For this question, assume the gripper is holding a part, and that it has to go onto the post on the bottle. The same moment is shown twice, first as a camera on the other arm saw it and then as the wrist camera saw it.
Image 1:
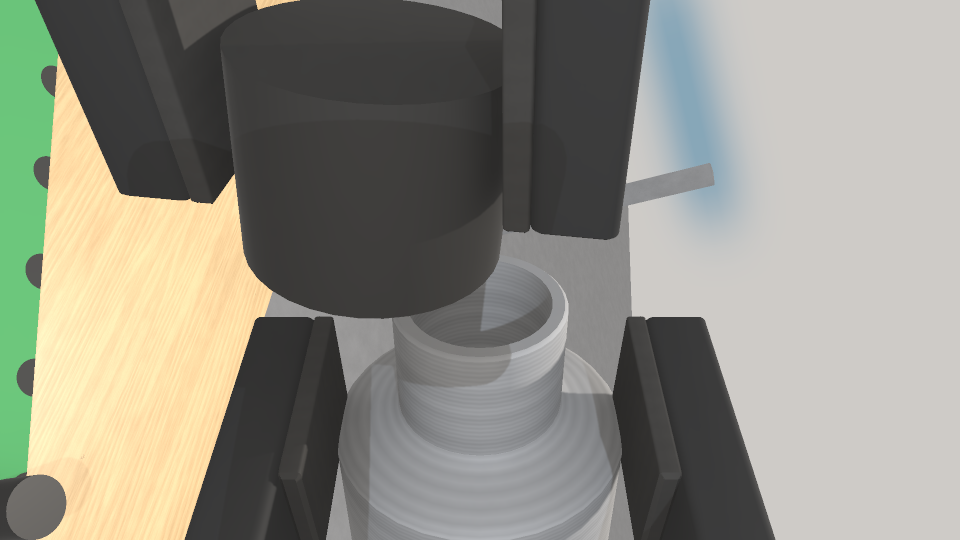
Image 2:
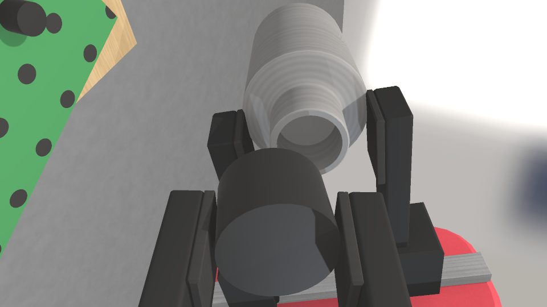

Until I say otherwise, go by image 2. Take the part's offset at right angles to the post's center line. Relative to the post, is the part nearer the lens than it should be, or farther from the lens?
Farther
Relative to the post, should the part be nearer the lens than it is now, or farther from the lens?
Nearer
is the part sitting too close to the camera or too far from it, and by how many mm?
too far from the camera, 6 mm
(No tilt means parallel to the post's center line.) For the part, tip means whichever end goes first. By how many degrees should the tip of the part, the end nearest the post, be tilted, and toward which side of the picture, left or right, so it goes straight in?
5° to the right
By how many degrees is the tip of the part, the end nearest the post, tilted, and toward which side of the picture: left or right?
5° to the left
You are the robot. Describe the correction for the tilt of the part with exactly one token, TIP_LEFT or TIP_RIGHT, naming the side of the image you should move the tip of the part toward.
TIP_RIGHT
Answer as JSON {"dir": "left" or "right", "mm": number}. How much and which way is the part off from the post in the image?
{"dir": "left", "mm": 11}
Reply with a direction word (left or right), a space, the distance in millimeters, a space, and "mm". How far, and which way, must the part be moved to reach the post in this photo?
right 11 mm
